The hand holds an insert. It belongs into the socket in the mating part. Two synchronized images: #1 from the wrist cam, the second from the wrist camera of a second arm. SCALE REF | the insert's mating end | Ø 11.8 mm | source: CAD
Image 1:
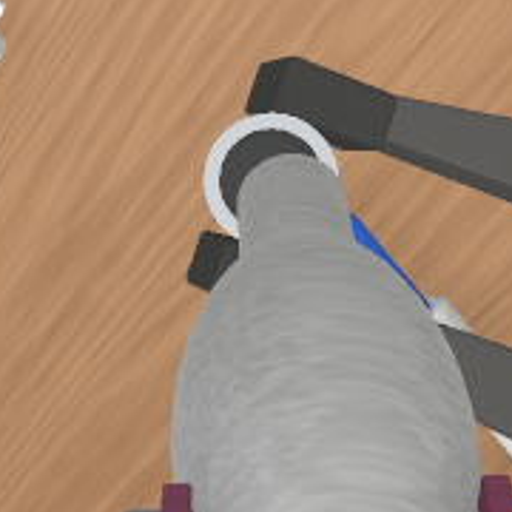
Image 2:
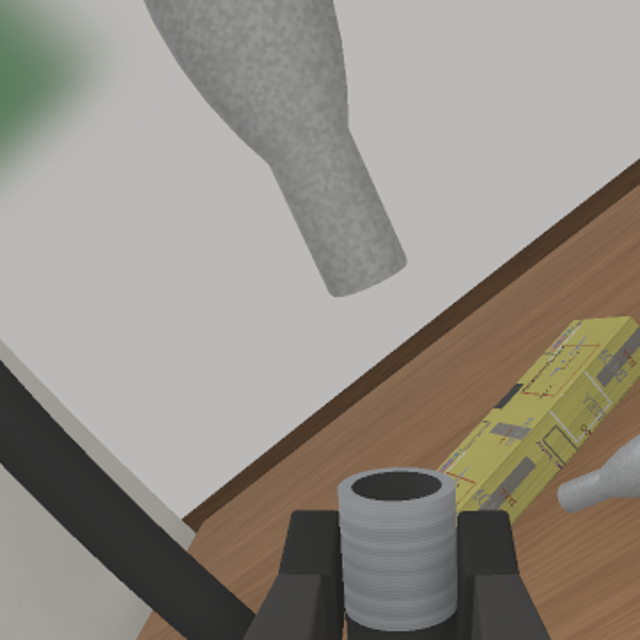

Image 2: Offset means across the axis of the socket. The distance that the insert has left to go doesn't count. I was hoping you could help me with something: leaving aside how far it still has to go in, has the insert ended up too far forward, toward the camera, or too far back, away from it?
forward
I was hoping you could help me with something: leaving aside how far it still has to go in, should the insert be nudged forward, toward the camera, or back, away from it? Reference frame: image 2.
back
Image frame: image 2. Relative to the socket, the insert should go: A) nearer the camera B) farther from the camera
B
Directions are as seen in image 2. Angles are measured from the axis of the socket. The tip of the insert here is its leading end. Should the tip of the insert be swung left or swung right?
It should be swung left.
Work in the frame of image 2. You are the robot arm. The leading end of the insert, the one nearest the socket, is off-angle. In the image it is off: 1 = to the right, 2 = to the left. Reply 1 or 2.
1
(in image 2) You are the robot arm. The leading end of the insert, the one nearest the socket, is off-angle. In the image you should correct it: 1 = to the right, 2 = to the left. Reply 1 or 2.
2
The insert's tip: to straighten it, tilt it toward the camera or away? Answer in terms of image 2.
Toward, by 7°.
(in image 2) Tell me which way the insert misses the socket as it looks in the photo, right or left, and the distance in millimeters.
Left, 2.7 millimeters
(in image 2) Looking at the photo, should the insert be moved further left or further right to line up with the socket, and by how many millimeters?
Further right, 2.7 mm
